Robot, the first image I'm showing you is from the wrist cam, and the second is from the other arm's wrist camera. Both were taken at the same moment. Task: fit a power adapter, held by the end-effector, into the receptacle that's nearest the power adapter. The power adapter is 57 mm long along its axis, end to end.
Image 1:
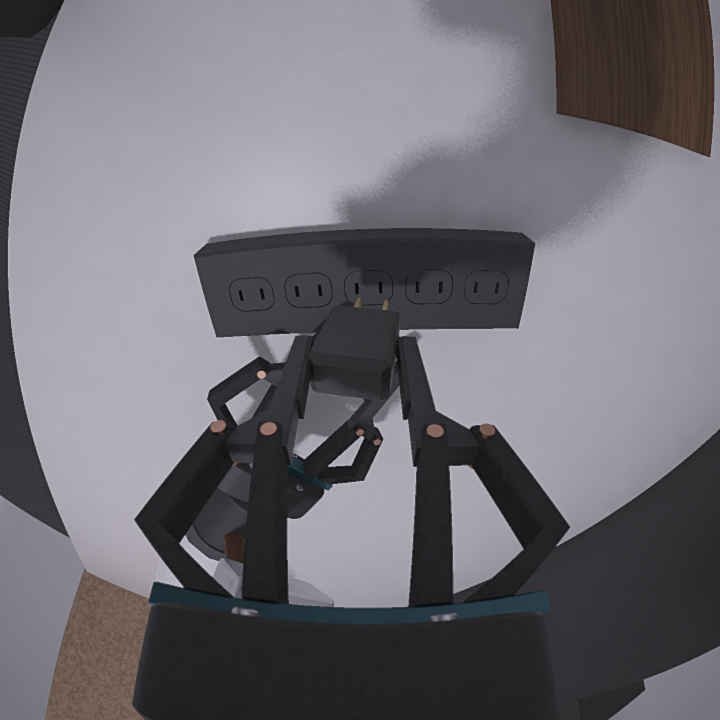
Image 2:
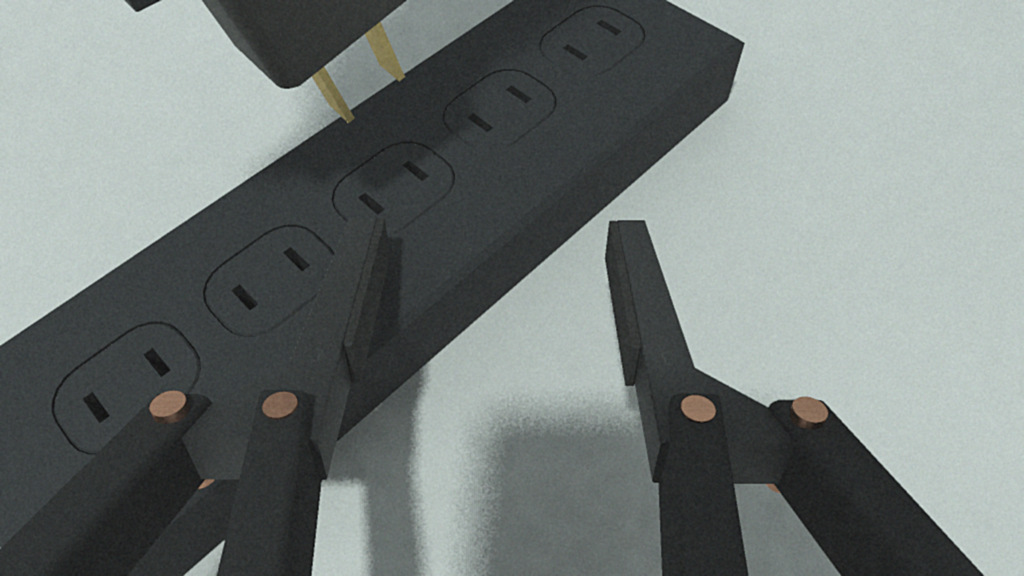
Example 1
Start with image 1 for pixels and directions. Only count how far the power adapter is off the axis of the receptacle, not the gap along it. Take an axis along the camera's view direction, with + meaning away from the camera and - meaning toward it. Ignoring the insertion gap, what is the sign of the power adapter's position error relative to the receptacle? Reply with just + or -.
-

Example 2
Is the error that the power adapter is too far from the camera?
No

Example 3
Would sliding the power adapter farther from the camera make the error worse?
No

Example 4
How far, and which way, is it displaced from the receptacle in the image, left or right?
1.8 mm right

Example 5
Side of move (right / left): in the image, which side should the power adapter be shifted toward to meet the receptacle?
Left

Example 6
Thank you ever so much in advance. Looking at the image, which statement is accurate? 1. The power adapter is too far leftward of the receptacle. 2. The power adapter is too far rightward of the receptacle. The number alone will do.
2

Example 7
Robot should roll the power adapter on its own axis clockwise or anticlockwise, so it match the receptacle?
anticlockwise

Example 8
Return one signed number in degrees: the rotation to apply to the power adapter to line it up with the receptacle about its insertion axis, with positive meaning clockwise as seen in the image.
-3

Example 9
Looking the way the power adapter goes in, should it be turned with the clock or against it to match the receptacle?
Against it

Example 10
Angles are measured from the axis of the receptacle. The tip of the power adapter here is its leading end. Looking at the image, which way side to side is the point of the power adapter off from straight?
Right
